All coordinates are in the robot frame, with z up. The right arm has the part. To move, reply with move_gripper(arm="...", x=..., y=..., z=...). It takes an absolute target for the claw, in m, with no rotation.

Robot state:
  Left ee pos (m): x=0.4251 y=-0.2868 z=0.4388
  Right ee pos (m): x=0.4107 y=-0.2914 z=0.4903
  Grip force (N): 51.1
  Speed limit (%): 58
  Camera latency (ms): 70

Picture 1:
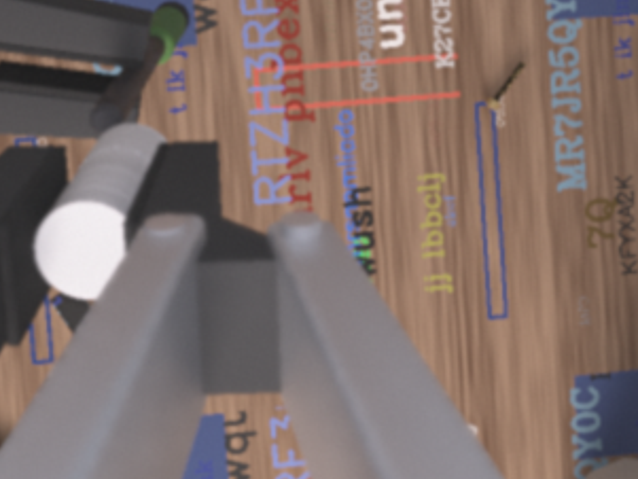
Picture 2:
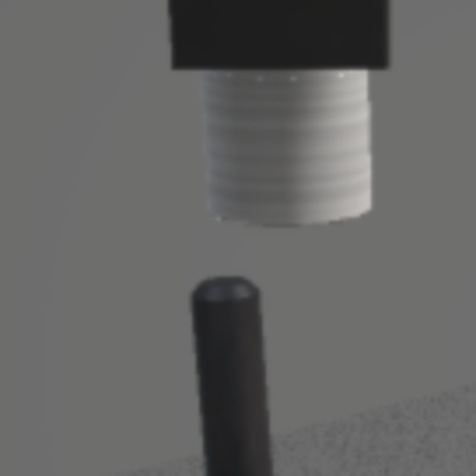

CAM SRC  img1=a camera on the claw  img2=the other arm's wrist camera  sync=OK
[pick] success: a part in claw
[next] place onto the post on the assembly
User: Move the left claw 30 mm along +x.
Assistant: move_gripper(arm="left", x=0.4551, y=-0.2868, z=0.4388)
